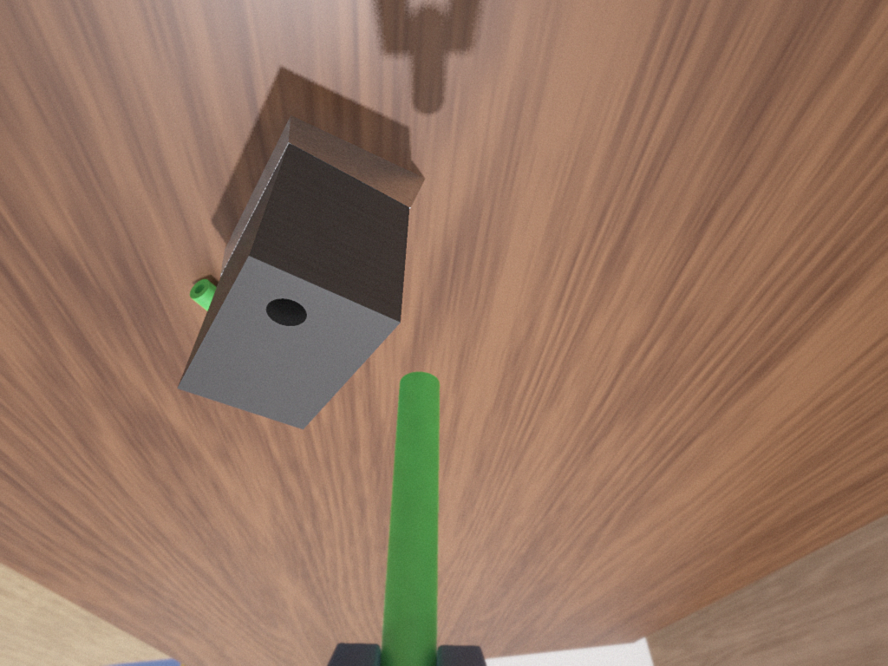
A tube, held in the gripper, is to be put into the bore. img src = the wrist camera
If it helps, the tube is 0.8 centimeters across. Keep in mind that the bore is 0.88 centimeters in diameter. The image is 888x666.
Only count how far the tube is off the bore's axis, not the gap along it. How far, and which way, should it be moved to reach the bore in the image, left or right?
29.3 mm left
